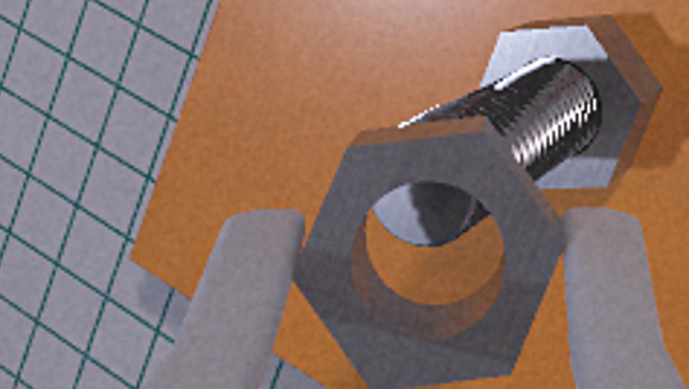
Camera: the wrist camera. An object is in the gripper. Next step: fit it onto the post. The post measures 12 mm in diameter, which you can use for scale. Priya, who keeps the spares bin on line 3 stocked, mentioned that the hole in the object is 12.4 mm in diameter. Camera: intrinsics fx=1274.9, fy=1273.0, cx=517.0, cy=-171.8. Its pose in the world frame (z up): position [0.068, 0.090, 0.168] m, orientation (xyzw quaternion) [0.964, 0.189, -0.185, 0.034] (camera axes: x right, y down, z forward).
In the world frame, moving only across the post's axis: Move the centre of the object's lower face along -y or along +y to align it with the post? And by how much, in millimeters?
0.3 mm +y
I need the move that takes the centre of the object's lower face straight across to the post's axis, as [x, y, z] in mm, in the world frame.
[-5.0, 0.3, 0.0]
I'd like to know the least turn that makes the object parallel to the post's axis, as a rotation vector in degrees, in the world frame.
[13, -18, 0]
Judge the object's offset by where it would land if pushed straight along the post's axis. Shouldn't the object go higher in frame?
Yes
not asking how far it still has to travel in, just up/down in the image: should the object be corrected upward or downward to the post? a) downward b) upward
b
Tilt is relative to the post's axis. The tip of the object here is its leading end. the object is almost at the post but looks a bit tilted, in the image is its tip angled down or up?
its tip is angled down.
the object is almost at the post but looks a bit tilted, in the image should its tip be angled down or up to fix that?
its tip should be angled up.
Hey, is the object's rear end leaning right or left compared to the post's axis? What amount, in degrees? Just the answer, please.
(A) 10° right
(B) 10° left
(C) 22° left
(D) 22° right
D
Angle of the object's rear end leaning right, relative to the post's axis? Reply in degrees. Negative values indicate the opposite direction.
22
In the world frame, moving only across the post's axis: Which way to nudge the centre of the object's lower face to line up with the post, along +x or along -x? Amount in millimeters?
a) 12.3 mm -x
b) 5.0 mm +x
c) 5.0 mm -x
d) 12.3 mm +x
c
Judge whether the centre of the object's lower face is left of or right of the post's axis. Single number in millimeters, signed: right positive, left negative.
4.5
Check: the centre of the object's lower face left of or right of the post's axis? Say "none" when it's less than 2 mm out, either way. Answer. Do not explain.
right
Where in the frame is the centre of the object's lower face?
x=435, y=232
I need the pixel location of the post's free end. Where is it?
x=418, y=186
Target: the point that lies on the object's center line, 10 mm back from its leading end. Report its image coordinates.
x=428, y=259
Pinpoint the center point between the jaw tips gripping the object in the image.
x=433, y=224
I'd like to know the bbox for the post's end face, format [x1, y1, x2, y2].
[364, 125, 474, 247]
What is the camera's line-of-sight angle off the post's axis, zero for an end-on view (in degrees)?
30
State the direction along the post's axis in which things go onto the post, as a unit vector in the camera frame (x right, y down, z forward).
[0.37, 0.01, 0.93]
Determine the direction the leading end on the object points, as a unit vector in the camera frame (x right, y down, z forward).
[0.00, 0.10, 1.00]
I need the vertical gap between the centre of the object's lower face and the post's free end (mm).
5.8
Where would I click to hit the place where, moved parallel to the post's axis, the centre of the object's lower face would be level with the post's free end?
x=462, y=214
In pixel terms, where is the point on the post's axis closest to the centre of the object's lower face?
x=389, y=202
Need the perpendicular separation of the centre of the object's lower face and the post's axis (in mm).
5.0
